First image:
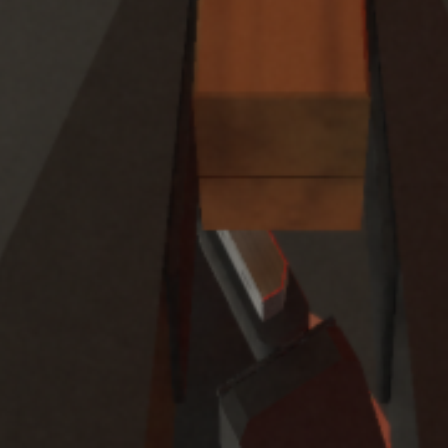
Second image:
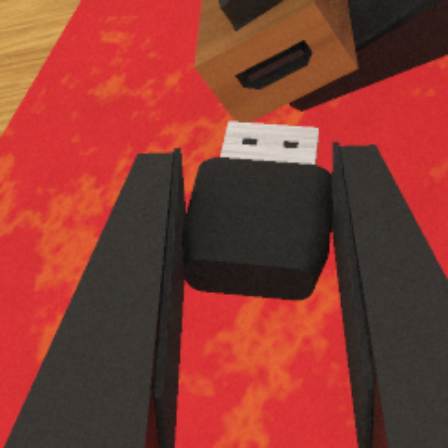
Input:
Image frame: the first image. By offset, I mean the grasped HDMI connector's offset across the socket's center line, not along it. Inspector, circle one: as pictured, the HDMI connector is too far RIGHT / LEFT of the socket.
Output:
Left

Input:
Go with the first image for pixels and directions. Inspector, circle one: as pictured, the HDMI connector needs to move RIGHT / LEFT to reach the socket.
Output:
Right

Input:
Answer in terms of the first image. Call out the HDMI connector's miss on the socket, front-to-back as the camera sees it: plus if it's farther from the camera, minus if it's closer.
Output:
-1.3 mm

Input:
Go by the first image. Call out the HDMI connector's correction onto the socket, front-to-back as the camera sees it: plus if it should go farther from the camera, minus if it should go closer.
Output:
+1.3 mm

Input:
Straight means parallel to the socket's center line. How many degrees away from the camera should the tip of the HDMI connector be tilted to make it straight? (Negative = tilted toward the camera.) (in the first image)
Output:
9°

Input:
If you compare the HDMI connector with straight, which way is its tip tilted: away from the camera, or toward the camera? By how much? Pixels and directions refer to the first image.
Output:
Toward the camera, 9 degrees

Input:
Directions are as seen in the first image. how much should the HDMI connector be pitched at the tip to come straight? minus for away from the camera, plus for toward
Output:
-9°
